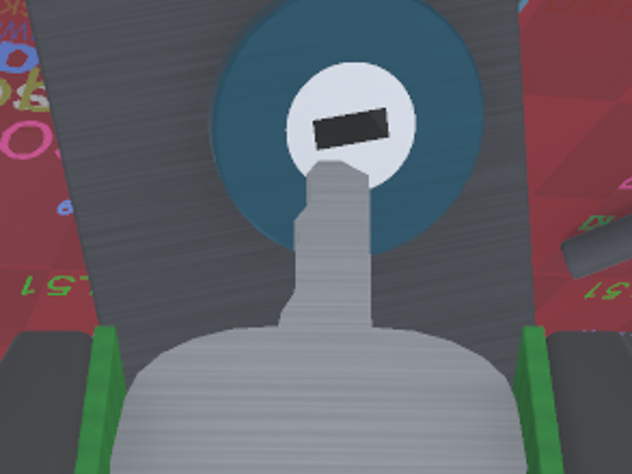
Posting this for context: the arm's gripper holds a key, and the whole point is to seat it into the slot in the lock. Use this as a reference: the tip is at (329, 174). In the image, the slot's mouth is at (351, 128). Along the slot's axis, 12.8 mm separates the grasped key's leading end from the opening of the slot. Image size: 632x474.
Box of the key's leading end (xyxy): [317, 160, 341, 188]
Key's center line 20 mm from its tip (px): (325, 281)
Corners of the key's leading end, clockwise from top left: (317, 160), (341, 160), (341, 188), (317, 188)
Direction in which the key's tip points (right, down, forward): [0.02, -0.60, 0.80]
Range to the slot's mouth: 14.3 cm
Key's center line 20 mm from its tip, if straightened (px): (376, 248)
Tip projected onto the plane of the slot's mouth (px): (305, 136)
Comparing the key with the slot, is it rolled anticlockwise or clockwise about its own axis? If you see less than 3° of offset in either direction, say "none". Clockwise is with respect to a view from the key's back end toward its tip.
Clockwise
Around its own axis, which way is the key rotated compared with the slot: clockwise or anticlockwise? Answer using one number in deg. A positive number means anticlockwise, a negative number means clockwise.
-6.8
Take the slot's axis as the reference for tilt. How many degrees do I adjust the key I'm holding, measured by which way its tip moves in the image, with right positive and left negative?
-11.4°
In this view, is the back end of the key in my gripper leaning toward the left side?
Yes
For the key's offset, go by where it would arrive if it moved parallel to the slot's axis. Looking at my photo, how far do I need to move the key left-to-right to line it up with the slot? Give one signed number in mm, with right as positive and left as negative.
+4.6 mm
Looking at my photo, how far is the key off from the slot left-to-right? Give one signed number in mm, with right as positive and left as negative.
-4.6 mm
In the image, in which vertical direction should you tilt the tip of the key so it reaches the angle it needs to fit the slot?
Down
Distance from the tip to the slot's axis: 4.6 mm
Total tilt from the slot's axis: 13.8°
